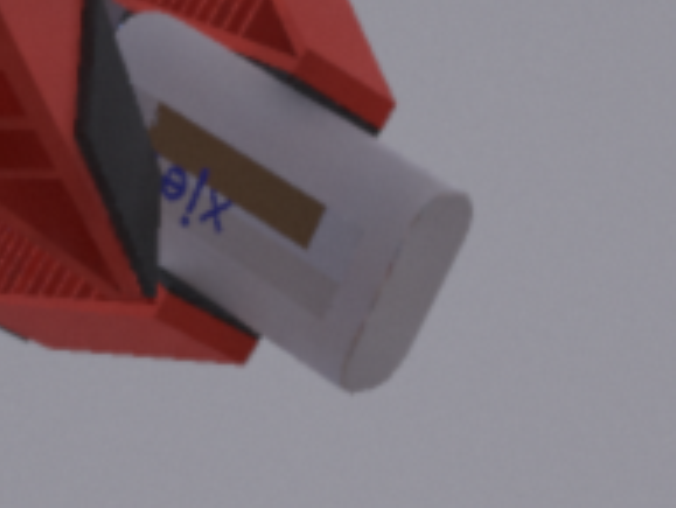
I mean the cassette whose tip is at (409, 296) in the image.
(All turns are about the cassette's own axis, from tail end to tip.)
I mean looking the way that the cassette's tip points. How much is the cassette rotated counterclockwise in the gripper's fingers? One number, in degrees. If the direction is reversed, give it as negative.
-13
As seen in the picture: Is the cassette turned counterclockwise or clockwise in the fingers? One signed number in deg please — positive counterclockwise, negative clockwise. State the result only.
+13
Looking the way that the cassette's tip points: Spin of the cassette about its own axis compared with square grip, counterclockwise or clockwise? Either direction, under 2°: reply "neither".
Clockwise
